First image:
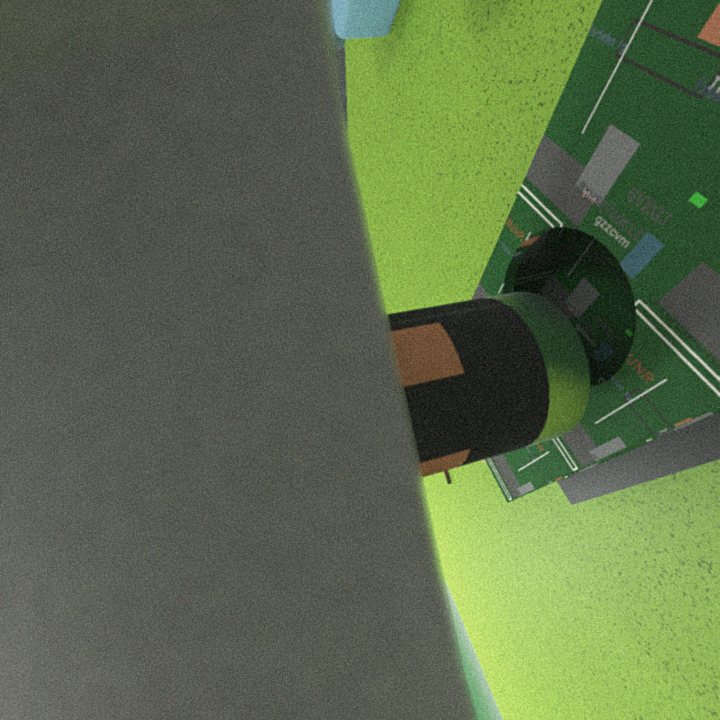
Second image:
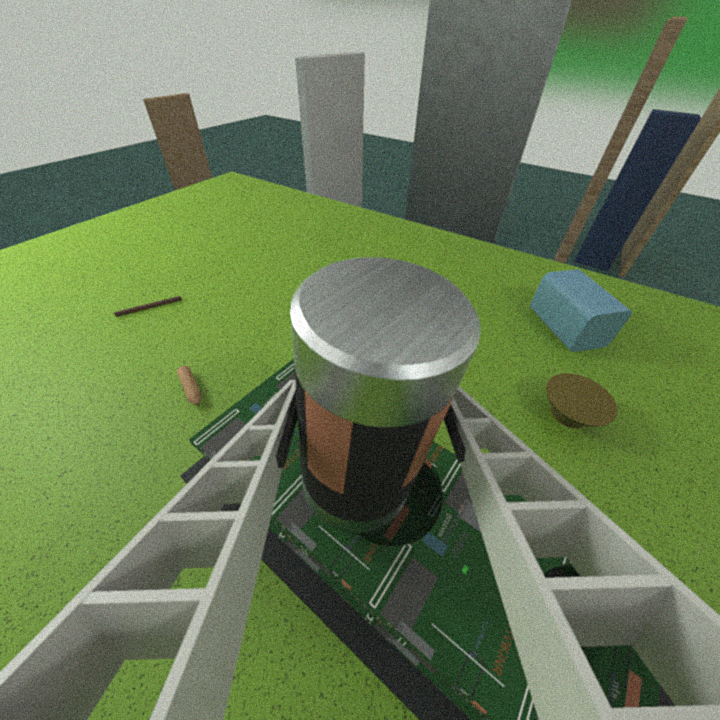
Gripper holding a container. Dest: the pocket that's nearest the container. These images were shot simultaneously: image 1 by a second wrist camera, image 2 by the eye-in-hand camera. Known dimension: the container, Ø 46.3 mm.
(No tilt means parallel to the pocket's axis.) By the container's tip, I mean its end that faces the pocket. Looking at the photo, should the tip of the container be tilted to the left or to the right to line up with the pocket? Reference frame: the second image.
To the right.
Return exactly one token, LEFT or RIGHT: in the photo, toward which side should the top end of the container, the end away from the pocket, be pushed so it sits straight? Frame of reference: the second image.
LEFT
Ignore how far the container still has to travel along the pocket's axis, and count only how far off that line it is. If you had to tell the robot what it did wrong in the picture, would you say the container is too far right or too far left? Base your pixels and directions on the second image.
I'd say it's too far left.
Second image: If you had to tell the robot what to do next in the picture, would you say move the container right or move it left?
I'd say move it right.
